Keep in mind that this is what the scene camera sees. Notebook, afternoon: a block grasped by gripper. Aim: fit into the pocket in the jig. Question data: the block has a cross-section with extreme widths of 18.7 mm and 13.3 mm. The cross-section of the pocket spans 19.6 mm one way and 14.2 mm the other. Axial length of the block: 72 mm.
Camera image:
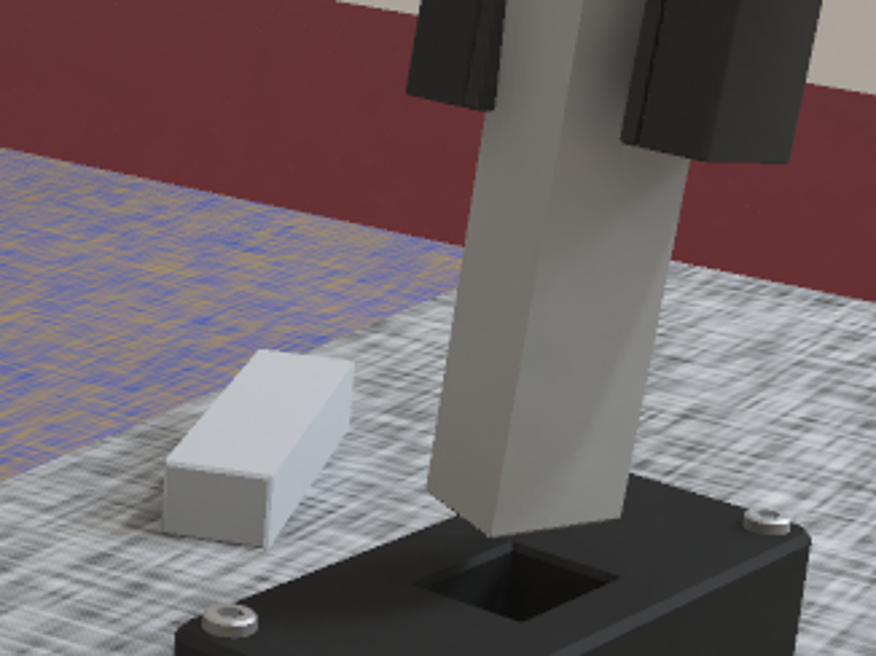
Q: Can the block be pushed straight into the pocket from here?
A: No. Swing the block's top 3.5 degrees to the left and 3.9 degrees away from the viewer, pivoting on its tip. Roll it 19.6 degrees anticlockwise, as seen from its top. Move the block 2.5 mm toward the viewer. Then guide it straight in.
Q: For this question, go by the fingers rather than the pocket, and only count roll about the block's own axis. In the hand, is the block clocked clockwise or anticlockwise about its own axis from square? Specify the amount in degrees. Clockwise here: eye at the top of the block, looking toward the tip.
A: 19.6 degrees clockwise
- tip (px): (522, 508)
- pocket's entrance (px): (516, 580)
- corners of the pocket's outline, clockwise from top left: (418, 583), (513, 544), (612, 577), (519, 619)
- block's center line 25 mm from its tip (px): (557, 307)
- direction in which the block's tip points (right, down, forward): [-0.13, 0.89, 0.44]
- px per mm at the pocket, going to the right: 8.6
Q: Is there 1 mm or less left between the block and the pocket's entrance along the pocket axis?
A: no
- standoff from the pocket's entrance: 8.0 mm
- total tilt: 5.2 degrees
